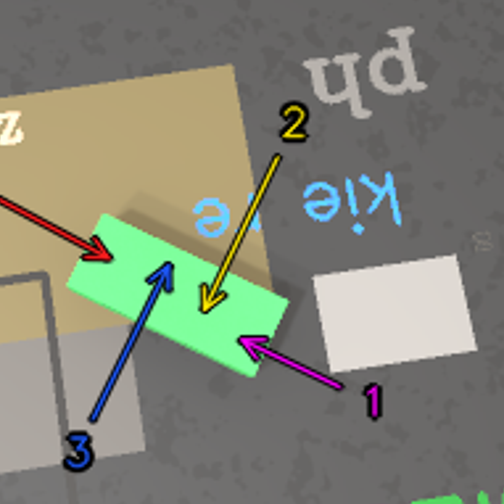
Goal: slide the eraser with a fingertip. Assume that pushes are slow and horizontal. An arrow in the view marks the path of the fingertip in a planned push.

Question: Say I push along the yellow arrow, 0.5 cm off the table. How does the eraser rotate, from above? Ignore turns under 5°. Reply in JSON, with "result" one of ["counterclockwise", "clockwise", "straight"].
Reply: {"result": "clockwise"}
